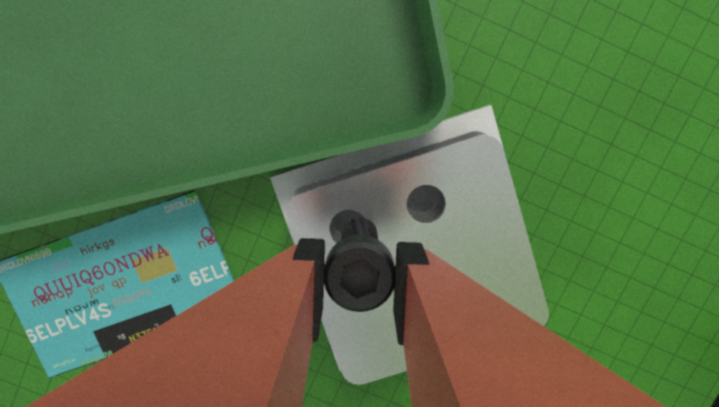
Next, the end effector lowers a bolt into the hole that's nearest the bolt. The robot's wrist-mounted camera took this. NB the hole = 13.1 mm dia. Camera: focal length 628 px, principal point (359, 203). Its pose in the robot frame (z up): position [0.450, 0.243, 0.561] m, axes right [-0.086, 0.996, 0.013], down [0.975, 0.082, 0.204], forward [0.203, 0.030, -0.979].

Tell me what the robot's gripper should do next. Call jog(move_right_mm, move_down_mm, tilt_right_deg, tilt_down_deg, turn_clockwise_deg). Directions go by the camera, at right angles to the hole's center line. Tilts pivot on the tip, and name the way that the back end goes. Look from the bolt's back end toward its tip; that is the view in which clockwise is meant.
jog(-3.5, -0.2, 1, 1, 0)

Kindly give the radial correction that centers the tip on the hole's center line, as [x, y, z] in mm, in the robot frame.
[0.1, -3.5, 0.0]

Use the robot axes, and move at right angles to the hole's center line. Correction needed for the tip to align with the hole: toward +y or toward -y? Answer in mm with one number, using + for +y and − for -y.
-3.5

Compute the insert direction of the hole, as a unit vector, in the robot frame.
[0.00, 0.00, -1.00]

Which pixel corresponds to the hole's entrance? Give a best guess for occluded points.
(348, 228)

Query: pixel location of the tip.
(359, 234)

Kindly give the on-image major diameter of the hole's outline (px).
39 px

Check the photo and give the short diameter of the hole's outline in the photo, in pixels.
38 px

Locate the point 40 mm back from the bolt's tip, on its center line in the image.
(359, 270)

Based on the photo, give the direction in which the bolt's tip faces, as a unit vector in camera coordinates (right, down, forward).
[0.00, -0.19, 0.98]

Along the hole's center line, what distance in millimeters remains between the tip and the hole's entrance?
Hard to tell from nearly end-on: roughly 2 to 24 mm. A side view would settle it.

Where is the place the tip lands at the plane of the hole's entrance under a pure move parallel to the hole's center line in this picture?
(359, 229)

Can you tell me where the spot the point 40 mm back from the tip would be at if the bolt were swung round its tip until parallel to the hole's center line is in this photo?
(361, 272)
